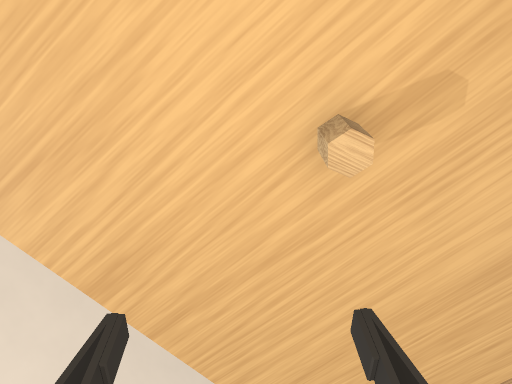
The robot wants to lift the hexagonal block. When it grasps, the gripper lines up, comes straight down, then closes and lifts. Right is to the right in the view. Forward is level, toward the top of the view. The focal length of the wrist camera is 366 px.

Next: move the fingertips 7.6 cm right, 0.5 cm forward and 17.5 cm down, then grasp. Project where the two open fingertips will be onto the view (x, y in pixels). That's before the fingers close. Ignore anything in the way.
(295, 134) and (389, 134)

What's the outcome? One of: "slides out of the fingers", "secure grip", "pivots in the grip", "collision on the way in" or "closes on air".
secure grip
